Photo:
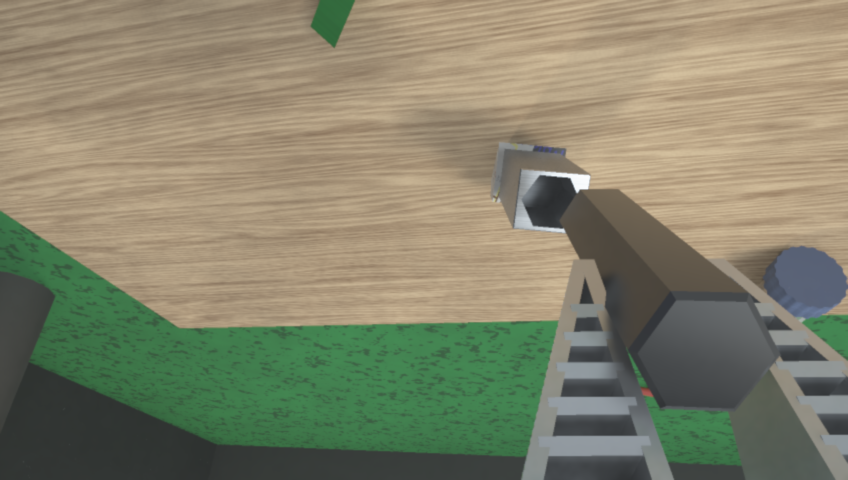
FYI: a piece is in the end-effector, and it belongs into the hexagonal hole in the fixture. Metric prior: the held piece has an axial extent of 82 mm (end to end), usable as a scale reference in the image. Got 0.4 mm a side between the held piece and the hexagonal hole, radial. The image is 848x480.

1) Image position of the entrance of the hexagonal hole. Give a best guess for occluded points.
x=551, y=202
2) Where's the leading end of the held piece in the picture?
x=596, y=220
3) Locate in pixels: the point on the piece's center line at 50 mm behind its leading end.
x=644, y=279
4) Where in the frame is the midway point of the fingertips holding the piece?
x=644, y=269
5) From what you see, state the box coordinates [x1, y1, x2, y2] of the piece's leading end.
[565, 191, 628, 248]
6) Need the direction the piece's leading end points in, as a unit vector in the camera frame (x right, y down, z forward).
[0.10, -0.24, 0.97]
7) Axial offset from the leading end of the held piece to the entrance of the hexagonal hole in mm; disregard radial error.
Can't tell exactly when looking along the axis: about 25 to 47 mm. A look from the side would settle it.
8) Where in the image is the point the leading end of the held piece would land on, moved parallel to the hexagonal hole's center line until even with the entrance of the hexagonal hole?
x=564, y=189
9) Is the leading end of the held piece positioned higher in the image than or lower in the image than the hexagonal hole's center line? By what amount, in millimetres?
Higher, 4.0 mm
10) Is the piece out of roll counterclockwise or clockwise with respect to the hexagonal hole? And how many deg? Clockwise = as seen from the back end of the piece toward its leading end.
Counterclockwise, 6°
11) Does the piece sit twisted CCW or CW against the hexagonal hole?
It sits twisted 6° CCW.
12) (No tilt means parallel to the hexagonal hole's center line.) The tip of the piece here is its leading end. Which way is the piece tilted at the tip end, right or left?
Right
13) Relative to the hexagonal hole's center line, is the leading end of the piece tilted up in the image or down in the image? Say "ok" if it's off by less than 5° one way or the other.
ok
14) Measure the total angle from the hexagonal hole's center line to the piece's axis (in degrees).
4°
